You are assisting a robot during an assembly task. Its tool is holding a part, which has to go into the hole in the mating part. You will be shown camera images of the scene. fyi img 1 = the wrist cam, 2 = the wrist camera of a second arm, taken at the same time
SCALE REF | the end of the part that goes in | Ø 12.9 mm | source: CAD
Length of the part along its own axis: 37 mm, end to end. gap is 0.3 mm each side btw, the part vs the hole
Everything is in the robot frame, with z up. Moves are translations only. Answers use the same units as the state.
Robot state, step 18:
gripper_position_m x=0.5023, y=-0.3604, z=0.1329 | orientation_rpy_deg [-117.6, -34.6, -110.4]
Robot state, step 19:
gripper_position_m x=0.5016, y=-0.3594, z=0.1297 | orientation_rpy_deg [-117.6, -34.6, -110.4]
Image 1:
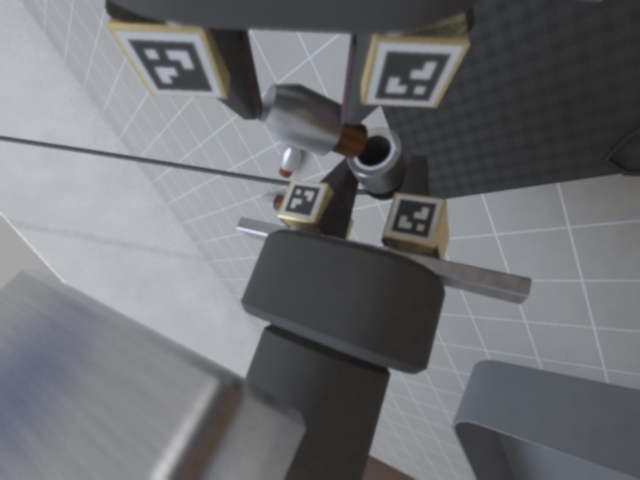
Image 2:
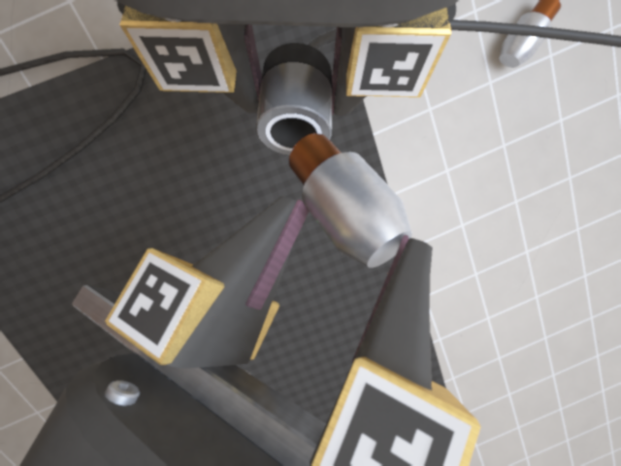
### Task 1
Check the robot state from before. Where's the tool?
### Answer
x=0.5016, y=-0.3594, z=0.1297
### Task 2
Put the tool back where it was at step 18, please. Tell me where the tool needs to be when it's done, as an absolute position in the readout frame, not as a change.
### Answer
x=0.5023, y=-0.3604, z=0.1329
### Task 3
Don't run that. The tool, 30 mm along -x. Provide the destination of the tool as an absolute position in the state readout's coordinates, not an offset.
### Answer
x=0.4716, y=-0.3594, z=0.1297
